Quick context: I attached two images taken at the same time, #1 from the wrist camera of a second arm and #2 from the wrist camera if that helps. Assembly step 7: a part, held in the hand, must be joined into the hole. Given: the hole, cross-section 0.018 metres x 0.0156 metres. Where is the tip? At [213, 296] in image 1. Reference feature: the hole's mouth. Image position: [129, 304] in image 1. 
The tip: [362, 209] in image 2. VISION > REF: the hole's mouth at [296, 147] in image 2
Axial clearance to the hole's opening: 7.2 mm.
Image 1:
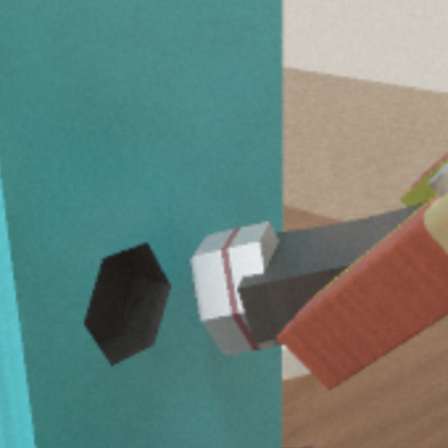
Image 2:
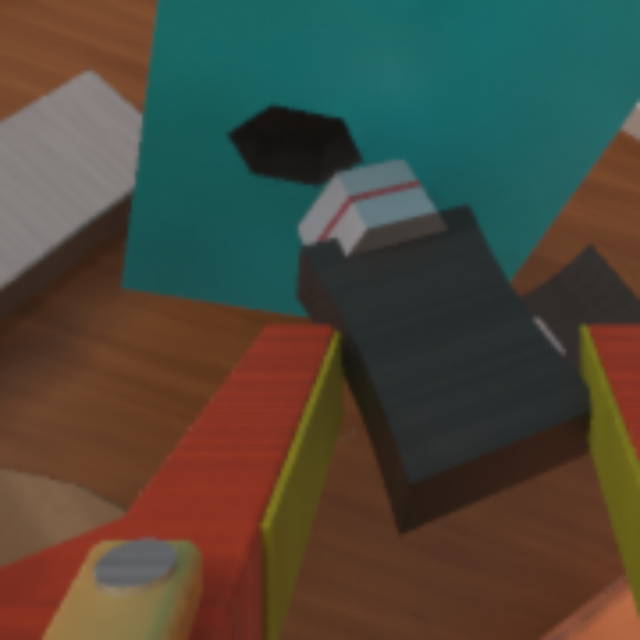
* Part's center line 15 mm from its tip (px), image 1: [313, 275]
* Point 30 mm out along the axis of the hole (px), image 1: [312, 352]
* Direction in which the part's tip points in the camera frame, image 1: [-0.96, 0.17, 0.20]
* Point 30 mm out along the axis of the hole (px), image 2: [256, 377]
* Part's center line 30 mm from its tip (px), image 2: [473, 408]
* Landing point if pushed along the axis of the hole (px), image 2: [367, 162]
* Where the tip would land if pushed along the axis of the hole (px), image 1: [174, 286]

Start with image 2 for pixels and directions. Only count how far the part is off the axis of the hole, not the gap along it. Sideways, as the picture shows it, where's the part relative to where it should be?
Too far right

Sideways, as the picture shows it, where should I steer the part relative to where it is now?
Further left

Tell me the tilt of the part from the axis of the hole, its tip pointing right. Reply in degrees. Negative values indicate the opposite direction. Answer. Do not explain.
-26

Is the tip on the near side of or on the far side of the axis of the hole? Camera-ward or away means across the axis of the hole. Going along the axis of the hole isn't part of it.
Far side

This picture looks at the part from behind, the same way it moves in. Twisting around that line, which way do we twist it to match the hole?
Clockwise.

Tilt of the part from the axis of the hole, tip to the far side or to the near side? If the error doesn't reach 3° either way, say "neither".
Far side

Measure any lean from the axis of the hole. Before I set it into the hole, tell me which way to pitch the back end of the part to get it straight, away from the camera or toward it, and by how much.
Away from the camera by 14°
